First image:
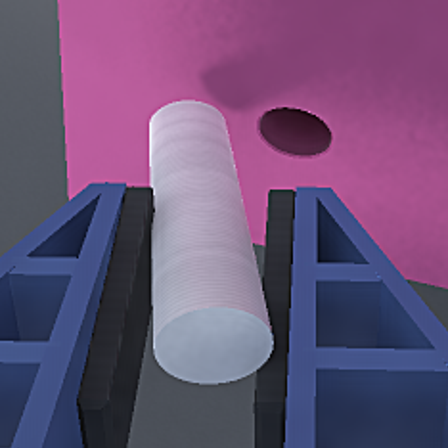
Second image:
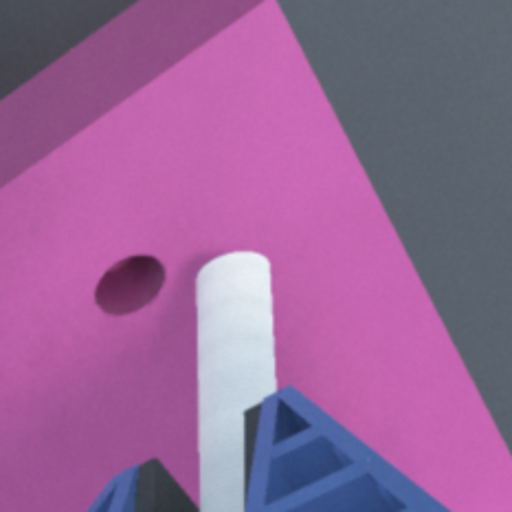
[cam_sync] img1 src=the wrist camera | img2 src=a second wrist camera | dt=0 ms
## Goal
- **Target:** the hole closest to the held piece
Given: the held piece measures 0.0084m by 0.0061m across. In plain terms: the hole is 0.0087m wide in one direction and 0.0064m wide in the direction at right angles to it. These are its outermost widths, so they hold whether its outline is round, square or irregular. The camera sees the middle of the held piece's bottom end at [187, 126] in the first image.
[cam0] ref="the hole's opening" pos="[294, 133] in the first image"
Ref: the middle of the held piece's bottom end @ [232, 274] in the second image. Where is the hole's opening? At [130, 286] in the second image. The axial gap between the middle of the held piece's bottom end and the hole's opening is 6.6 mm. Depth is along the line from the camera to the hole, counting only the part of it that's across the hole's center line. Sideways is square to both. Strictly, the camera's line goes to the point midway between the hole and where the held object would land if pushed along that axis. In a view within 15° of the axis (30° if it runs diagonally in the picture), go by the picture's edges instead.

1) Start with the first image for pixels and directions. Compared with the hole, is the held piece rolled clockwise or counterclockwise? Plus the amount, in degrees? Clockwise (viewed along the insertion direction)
counterclockwise, 3 degrees

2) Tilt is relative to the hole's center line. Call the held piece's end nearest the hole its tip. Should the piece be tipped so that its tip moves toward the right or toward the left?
Its tip should move toward the right.

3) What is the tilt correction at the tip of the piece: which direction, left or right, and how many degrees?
Right, 14°

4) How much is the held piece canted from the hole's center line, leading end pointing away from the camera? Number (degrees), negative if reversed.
23

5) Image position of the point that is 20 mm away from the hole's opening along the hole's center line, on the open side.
[239, 241]

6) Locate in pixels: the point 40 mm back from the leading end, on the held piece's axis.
[209, 304]

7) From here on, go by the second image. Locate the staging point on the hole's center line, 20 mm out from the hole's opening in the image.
[165, 367]

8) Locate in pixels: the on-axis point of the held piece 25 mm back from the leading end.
[239, 466]

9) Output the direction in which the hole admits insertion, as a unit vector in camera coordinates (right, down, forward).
[-0.22, -0.58, 0.78]

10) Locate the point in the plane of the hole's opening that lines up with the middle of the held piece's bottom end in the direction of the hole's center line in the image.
[218, 250]

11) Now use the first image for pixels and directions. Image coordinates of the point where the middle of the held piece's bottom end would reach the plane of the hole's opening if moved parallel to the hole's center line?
[208, 96]
